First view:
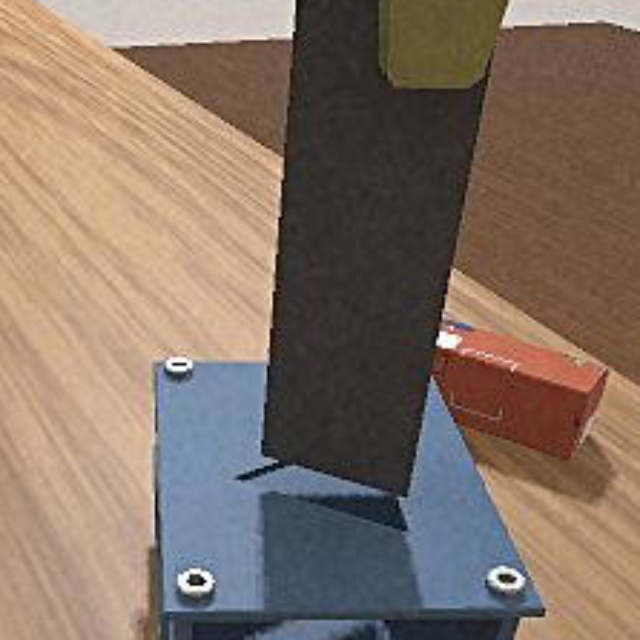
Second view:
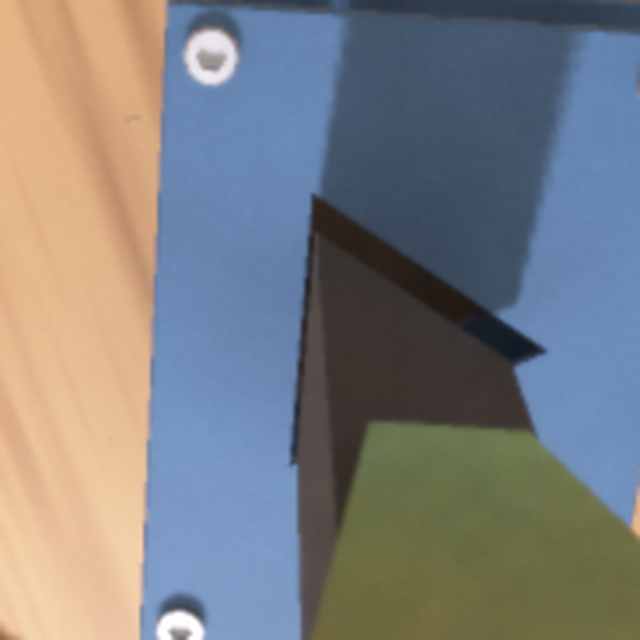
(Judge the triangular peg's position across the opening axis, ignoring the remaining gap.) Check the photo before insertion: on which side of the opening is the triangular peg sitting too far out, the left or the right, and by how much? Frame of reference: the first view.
The right, 1.3 mm
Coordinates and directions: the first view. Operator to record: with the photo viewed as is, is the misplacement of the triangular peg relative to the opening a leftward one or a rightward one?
Rightward
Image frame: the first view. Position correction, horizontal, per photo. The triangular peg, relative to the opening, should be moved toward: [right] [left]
Left
